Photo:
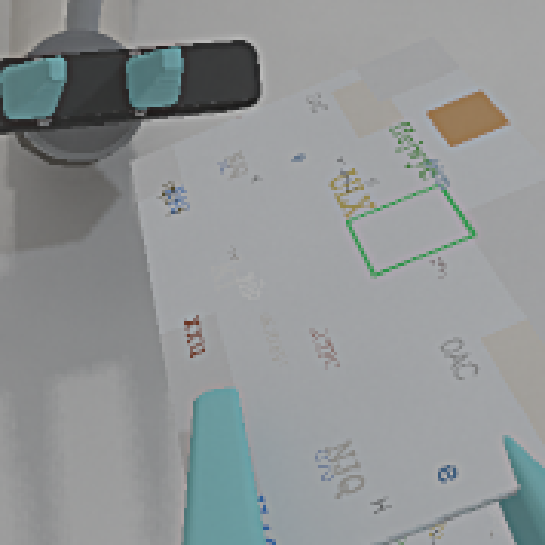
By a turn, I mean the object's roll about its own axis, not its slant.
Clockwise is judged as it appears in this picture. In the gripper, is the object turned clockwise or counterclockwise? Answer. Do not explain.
counterclockwise
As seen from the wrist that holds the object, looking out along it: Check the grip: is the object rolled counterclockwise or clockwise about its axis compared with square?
counterclockwise
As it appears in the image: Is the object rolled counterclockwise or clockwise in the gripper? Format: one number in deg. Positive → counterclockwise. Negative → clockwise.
15.5
